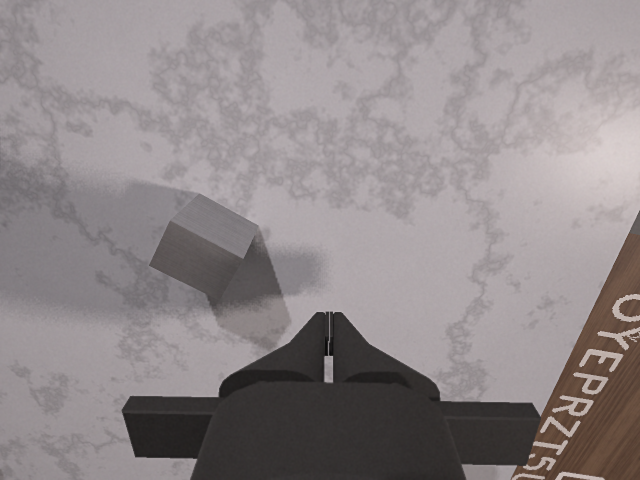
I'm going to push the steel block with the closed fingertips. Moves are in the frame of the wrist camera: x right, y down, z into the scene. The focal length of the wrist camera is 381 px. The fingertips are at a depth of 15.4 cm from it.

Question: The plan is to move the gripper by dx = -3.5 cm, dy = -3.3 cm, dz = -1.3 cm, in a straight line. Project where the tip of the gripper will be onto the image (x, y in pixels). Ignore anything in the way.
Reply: (236, 239)

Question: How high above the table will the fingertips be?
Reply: 2.1 cm

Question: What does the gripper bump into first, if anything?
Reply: The steel block

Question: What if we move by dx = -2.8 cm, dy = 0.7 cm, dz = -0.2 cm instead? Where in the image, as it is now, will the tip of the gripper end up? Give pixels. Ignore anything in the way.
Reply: (257, 339)

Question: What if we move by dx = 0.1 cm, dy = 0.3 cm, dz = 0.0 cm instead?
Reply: (331, 328)

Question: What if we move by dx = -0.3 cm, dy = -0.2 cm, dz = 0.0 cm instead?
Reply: (321, 314)

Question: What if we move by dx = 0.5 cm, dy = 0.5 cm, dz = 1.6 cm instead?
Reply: (338, 323)
